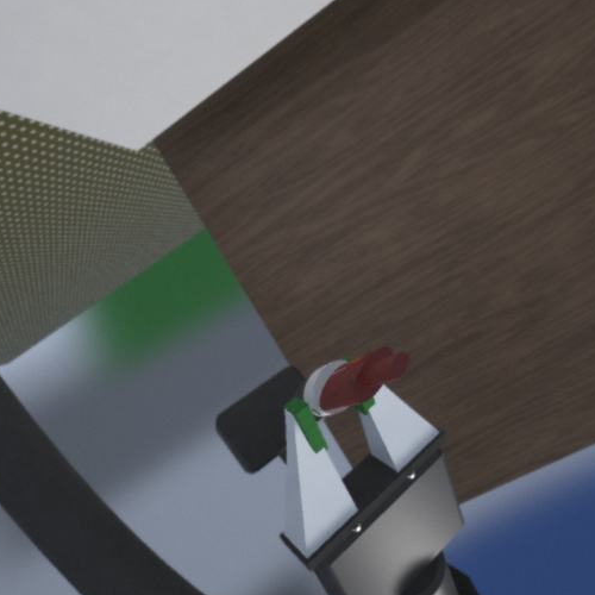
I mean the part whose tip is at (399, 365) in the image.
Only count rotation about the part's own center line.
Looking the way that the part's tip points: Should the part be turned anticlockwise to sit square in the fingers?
yes

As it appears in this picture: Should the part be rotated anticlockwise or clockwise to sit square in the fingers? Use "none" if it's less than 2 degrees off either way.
clockwise
